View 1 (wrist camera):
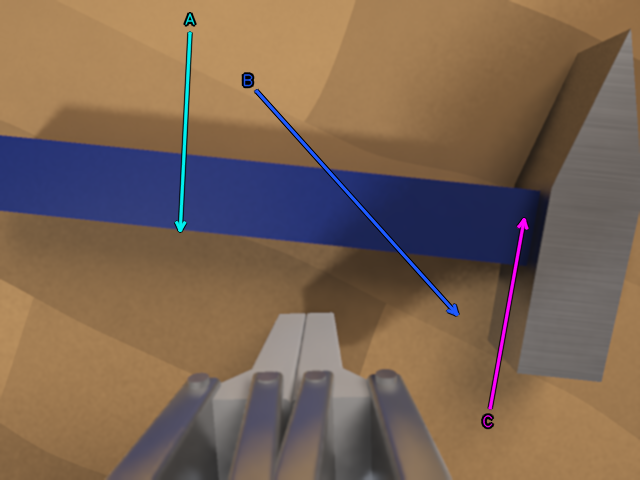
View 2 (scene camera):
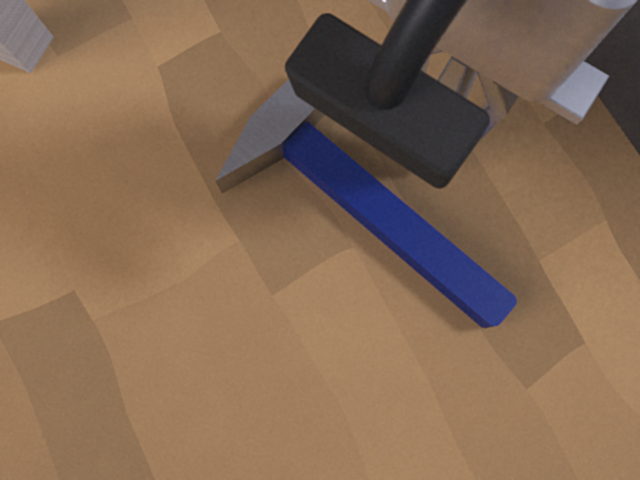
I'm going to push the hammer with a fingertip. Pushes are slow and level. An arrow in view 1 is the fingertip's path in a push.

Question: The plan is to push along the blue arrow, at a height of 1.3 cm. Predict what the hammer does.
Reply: It slides, and turns counterclockwise by about 60° (seen from above).
